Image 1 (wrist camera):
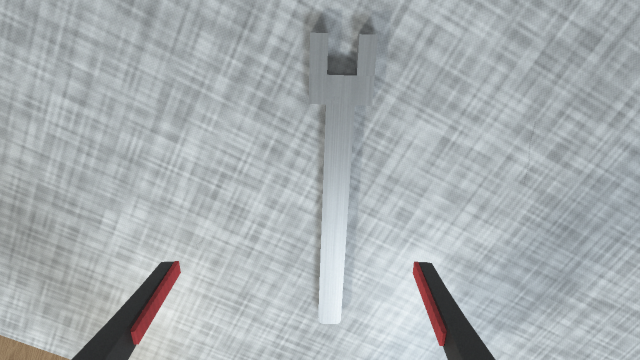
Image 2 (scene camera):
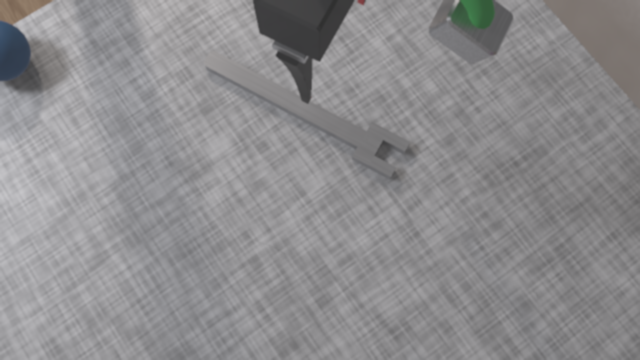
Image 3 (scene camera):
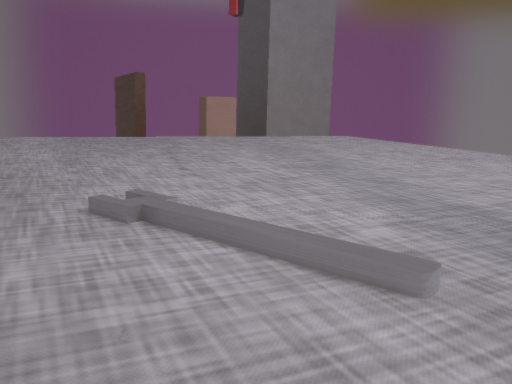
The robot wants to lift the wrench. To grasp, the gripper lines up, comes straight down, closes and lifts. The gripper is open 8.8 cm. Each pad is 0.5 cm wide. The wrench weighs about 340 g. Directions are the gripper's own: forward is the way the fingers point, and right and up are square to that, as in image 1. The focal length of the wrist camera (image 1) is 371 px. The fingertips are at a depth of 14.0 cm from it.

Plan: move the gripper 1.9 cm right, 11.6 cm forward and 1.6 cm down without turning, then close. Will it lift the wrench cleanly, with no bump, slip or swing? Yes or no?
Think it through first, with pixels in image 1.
Open fingertips: (271, 186) and (400, 186)
Their height above the table: 0.3 cm
Way in: clear.
The fingers overlap it by 0.7 cm from their tips.
Width at the pads: 1.7 cm
Once gripped, the pads press on it head-on.
Weight: about 340 g
Center of mass: (335, 185), 0.2 cm horizontally from the middle of where it's gripped
The pads can hold that.
Answer: Yes

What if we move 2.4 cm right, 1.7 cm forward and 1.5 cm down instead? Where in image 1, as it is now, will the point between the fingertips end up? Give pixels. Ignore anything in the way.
(356, 272)

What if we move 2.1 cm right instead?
(353, 266)
